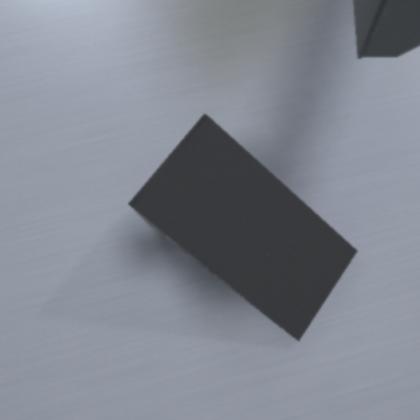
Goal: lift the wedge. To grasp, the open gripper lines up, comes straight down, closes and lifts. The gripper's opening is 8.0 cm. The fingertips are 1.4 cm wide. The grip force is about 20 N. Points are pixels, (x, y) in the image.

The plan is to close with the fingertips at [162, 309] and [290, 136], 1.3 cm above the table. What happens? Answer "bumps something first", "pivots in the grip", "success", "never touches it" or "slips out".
success
